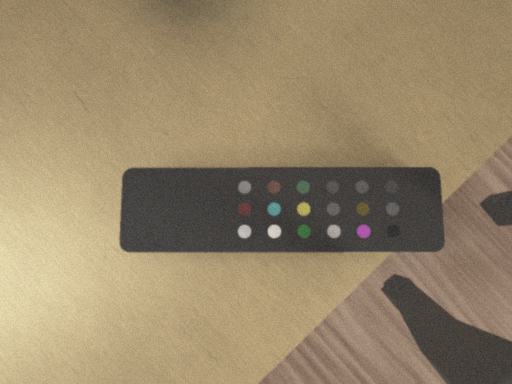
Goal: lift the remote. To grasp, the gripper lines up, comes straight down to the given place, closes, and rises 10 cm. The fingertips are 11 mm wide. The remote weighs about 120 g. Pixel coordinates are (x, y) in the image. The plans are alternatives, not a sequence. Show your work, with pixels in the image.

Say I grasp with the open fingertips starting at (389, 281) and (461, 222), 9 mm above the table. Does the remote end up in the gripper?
Way in: clear.
The fingers overlap it by 10 mm from their tips.
They meet a corner or a slope.
That's too steep for friction to hold.
Answer: No.

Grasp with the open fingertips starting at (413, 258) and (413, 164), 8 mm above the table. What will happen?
Way in: clear.
The fingers overlap it by 10 mm from their tips.
Width at the pads: 46 mm
Once gripped, the pads press on it head-on.
Weight: about 120 g
Center of mass: (280, 210), 77 mm horizontally from the middle of where it's gripped
The pads can hold that.
Answer: It's held firmly, and lifts cleanly.

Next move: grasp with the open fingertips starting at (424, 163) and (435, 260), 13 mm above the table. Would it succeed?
Way in: clear.
The fingers overlap it by 6 mm from their tips.
Width at the pads: 45 mm
Once gripped, the pads press on it head-on.
Weight: about 120 g
Center of mass: (280, 210), 84 mm horizontally from the middle of where it's gripped
The pads can hold that.
Answer: Yes.

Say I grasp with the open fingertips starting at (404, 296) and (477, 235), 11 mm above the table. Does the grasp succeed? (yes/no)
Way in: clear.
Between the pads: nothing. They close 4 mm to the side of it.
Answer: no

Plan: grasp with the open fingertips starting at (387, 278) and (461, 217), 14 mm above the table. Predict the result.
Way in: clear.
The fingers overlap it by 5 mm from their tips.
They meet a corner or a slope.
That's too steep for friction to hold.
Answer: It slips out as the fingers close.

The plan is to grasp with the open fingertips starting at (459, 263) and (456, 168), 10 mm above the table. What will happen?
Way in: clear.
Between the pads: nothing. They close 7 mm to the side of it.
Answer: The fingers miss it, and close on air.
